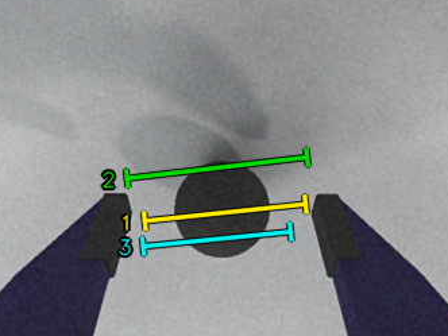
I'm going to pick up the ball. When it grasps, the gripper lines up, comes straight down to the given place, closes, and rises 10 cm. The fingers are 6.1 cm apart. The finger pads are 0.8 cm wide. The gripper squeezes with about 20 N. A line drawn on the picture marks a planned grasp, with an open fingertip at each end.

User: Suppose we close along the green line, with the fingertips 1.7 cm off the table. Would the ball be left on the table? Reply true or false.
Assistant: true
